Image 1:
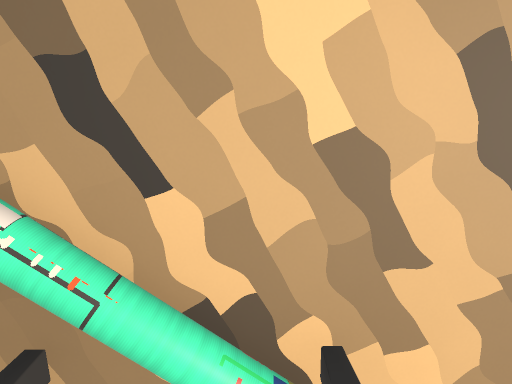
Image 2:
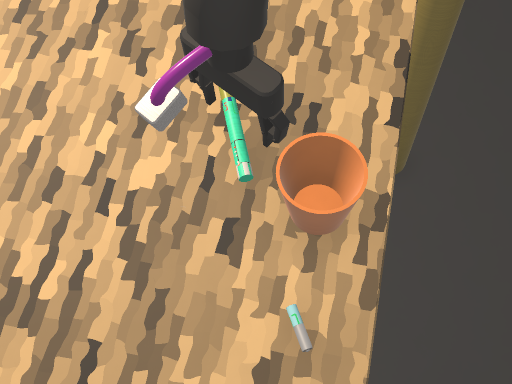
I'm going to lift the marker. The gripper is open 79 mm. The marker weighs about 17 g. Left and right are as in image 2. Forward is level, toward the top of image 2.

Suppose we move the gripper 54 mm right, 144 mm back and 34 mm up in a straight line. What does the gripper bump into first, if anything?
The cup
